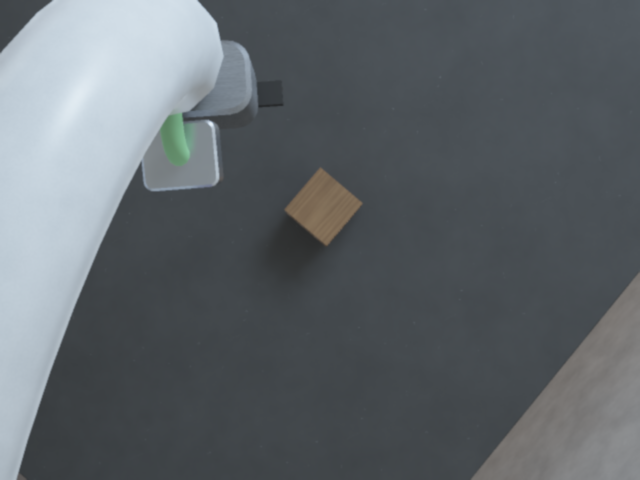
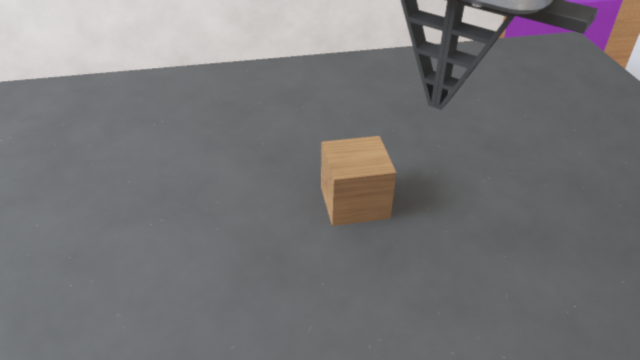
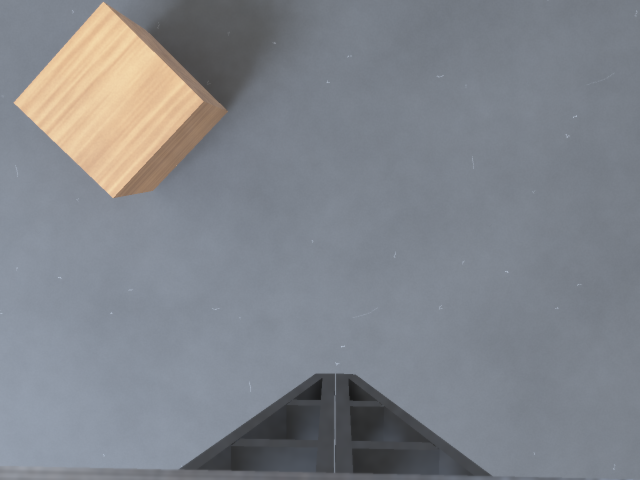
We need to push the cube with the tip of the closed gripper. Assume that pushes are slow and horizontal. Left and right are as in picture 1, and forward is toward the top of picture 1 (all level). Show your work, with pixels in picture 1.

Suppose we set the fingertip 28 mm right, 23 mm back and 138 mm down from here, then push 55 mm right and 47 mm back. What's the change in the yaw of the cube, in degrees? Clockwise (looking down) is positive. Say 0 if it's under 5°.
Center of mass: (323, 208)
Path: (255, 166) to (312, 214)
Looking along the push, its line passes 12 mm right of the center of mass.
Pushing on the right turns it counterclockwise.
Answer: -26
